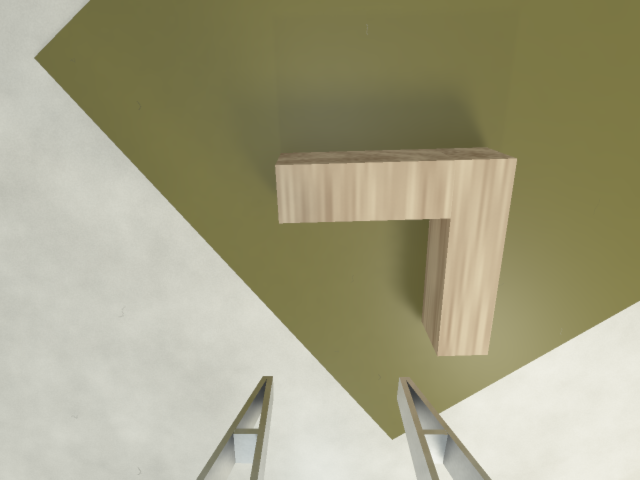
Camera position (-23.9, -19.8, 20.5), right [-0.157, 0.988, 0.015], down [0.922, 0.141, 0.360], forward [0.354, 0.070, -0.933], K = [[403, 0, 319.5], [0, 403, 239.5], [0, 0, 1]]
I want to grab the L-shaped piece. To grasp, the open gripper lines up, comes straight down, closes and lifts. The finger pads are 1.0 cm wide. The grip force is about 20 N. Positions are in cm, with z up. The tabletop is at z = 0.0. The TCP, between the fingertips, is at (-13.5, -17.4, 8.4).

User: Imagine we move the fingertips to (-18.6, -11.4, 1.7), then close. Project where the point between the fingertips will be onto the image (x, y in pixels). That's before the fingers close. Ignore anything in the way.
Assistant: (464, 224)

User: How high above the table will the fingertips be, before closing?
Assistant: 1.7 cm

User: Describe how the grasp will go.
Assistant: It's held firmly, and lifts cleanly.
